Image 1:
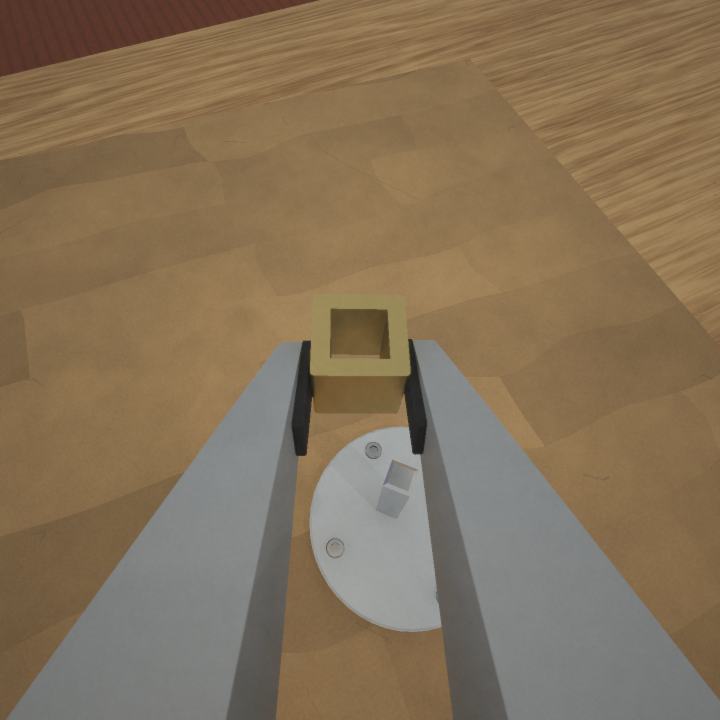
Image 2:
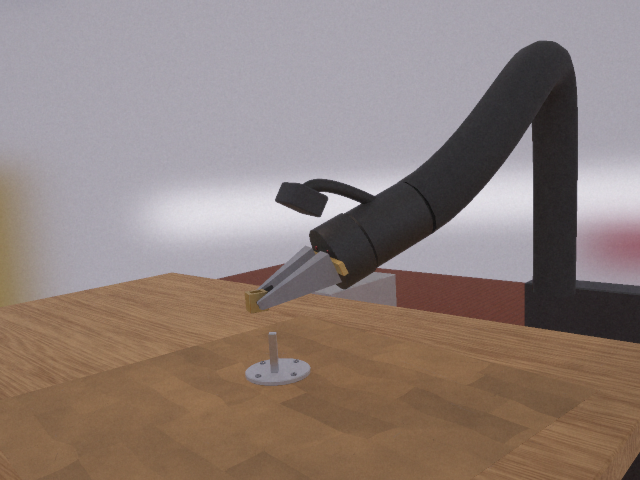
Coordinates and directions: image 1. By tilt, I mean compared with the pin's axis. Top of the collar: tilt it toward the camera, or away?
Toward
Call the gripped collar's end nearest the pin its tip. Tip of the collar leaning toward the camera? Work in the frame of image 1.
Yes
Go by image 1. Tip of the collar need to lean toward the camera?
No
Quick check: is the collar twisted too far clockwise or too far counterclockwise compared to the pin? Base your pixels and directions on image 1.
counterclockwise
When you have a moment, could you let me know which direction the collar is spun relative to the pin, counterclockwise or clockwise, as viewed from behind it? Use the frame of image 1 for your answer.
Counterclockwise
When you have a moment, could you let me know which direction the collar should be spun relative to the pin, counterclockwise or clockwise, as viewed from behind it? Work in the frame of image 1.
Clockwise
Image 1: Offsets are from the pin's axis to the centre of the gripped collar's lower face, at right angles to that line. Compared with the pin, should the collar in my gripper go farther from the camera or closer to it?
It should go closer to the camera.
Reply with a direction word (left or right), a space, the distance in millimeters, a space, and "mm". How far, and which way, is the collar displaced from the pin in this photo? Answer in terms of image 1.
left 16.2 mm
